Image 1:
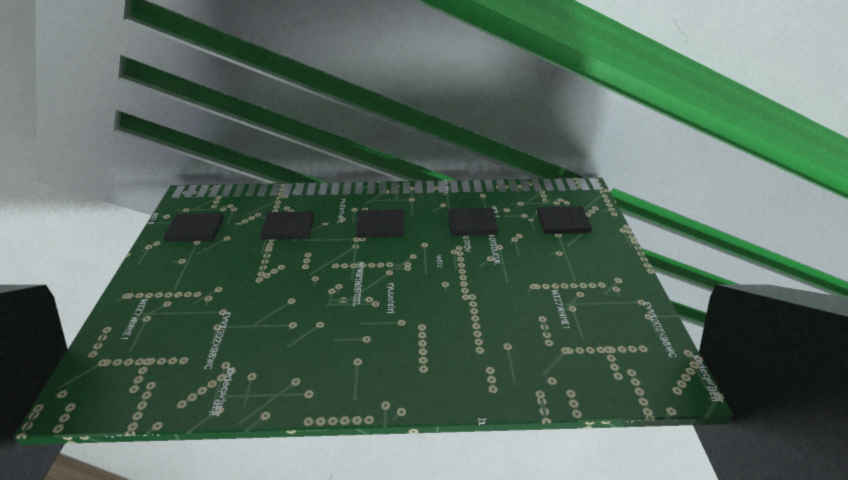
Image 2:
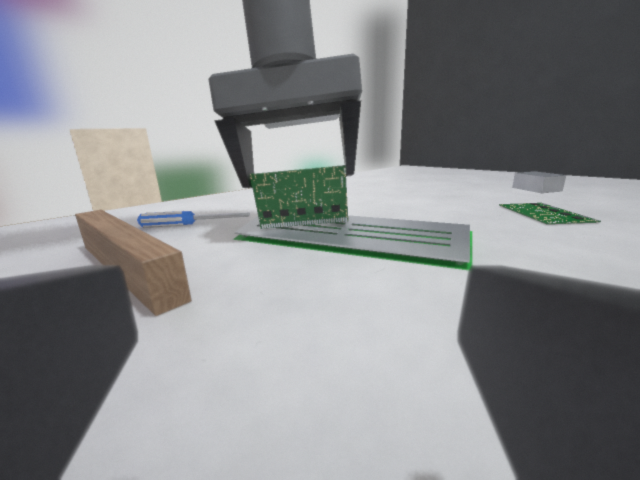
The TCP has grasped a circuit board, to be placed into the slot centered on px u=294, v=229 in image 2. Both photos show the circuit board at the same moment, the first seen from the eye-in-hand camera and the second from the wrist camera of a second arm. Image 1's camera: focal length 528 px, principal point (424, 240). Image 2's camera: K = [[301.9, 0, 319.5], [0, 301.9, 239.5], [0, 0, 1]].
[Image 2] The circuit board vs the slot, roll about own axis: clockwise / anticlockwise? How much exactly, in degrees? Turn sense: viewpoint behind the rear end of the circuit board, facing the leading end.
24 degrees anticlockwise

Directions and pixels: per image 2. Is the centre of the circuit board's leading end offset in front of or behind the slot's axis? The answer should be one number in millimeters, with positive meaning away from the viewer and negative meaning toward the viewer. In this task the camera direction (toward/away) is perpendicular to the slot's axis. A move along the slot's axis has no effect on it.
+3

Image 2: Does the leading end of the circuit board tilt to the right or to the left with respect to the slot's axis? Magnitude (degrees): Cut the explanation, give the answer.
0 degrees
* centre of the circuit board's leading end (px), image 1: (388, 184)
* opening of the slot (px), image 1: (344, 198)
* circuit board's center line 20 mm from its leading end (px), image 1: (386, 260)
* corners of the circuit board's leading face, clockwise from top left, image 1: (180, 184), (593, 176), (591, 184), (182, 192)
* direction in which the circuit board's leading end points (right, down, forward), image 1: [-0.03, -0.63, 0.78]
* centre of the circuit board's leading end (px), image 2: (304, 224)
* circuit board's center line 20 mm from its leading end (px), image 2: (301, 202)
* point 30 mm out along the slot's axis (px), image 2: (289, 194)
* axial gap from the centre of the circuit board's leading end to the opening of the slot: 1 mm
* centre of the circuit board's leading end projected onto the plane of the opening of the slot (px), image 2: (304, 226)
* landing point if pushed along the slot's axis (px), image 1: (389, 180)

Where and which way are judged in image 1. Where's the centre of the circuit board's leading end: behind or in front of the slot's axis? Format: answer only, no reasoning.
in front

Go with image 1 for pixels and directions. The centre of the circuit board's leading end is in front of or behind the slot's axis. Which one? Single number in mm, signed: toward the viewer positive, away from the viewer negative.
+5
